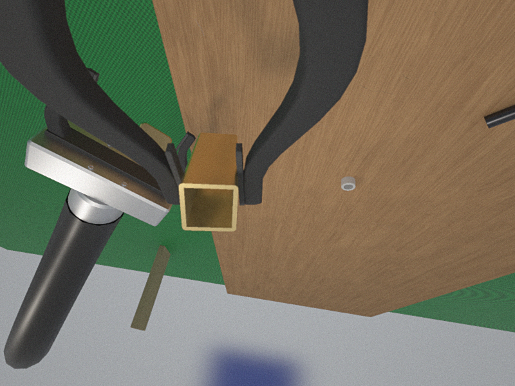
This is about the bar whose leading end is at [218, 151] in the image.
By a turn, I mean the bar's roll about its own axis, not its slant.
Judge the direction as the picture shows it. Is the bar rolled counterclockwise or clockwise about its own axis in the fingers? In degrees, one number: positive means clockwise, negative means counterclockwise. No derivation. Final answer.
4

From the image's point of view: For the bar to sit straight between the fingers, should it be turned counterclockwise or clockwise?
Counterclockwise
